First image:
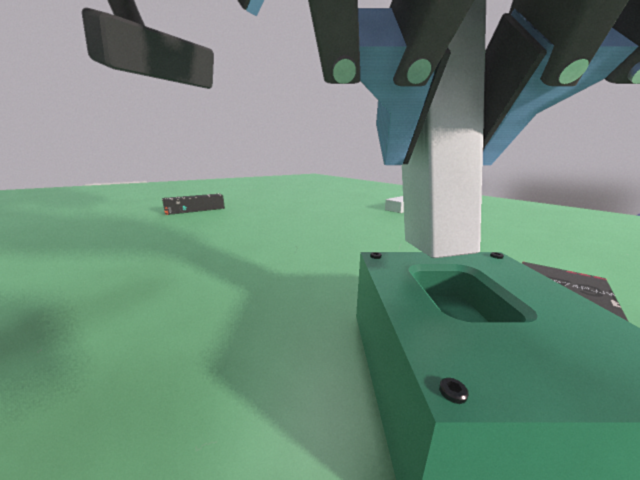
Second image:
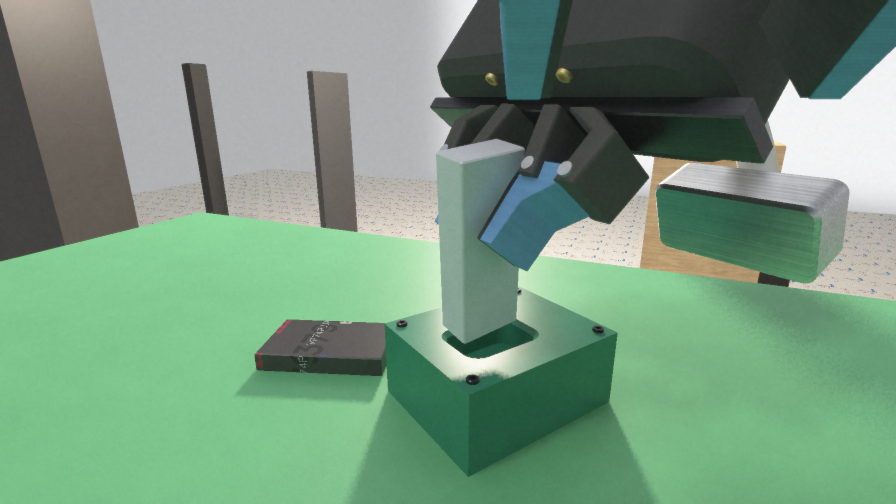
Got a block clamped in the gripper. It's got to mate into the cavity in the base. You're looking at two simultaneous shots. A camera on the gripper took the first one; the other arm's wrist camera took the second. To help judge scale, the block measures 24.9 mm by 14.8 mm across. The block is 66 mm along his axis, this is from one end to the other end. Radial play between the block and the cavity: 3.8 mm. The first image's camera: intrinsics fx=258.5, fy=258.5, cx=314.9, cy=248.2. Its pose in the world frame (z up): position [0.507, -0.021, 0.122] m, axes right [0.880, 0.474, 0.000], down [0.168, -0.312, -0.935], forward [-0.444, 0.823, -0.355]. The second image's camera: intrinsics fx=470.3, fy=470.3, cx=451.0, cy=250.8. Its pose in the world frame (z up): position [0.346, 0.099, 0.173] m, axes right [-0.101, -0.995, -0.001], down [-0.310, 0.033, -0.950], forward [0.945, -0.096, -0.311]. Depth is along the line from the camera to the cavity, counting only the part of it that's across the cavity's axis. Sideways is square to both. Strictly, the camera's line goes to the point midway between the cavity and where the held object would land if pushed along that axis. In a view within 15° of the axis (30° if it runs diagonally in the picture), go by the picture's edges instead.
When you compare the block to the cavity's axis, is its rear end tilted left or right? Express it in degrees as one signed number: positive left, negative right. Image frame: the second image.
1

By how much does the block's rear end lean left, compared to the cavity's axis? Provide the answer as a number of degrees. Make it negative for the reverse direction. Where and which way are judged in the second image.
1

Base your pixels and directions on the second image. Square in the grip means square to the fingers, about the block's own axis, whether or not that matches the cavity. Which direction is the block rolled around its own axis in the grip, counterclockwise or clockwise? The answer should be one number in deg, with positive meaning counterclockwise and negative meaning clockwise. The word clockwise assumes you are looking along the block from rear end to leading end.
0

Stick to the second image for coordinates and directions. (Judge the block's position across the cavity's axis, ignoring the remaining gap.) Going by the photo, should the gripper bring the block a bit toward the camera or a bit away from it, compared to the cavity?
A bit away from the camera, 10.3 mm.

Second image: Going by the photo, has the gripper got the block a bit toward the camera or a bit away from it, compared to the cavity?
A bit toward the camera, 10.3 mm.

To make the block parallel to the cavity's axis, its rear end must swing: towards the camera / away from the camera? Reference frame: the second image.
away

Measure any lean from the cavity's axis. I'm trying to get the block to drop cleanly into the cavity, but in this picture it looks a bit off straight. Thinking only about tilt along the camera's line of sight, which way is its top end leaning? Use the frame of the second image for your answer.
Toward the camera
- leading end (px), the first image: (437, 246)
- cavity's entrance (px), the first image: (462, 287)
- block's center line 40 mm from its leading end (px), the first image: (435, 119)
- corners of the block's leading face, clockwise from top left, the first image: (405, 241), (441, 236), (479, 252), (432, 258)
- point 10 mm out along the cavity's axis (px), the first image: (468, 258)
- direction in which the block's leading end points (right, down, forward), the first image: [0.13, 0.96, 0.24]
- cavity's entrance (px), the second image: (490, 334)
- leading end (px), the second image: (479, 322)
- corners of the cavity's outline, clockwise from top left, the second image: (441, 334), (503, 314), (539, 334), (474, 358)
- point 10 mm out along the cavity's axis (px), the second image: (491, 312)
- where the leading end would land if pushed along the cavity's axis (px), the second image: (479, 347)
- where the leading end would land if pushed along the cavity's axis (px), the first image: (432, 273)

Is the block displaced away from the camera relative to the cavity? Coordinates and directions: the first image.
Yes
